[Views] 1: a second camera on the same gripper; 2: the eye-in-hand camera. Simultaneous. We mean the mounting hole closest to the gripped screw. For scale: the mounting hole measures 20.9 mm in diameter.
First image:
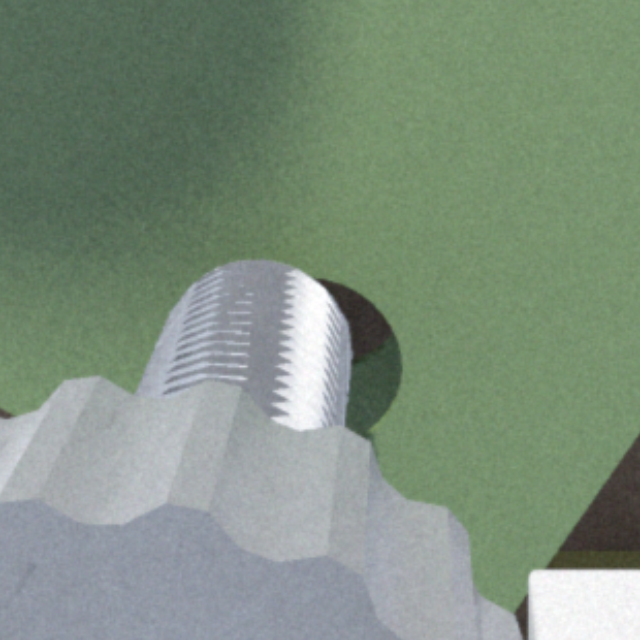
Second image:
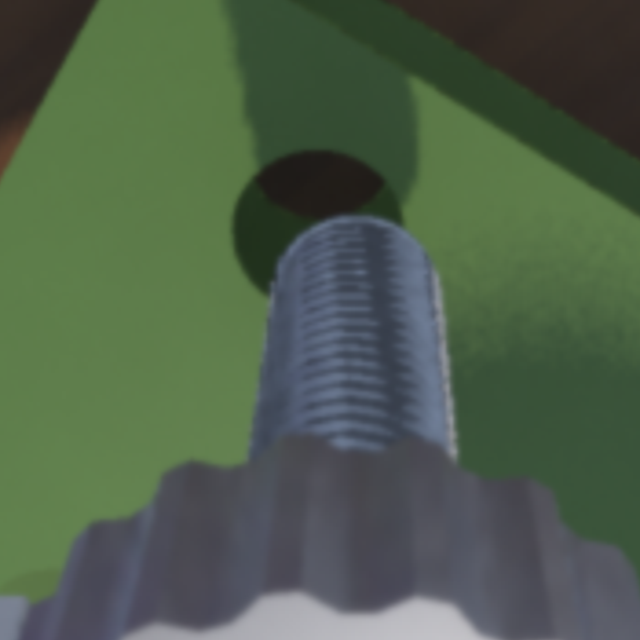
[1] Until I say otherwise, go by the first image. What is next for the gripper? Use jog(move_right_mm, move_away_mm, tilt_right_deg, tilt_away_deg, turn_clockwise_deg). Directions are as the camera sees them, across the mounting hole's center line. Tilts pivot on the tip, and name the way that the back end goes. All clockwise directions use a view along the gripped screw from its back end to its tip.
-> jog(5.8, 3.2, -1, 0, 0)
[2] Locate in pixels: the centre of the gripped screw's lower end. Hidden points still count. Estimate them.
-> (258, 345)
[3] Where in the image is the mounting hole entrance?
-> (308, 368)
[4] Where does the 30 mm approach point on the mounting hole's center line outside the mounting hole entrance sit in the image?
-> (284, 467)
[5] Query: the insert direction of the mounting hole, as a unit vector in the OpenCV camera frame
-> [0.00, -0.32, 0.95]
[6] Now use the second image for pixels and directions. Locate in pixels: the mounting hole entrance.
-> (317, 233)
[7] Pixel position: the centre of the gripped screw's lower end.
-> (356, 290)
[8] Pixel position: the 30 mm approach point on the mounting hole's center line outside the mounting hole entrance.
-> (314, 334)
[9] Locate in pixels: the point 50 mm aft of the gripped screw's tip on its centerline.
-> (350, 503)
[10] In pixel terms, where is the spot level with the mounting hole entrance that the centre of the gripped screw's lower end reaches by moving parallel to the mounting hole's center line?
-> (356, 269)
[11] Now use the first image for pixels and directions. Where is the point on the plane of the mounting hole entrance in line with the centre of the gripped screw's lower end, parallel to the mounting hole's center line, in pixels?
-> (264, 327)
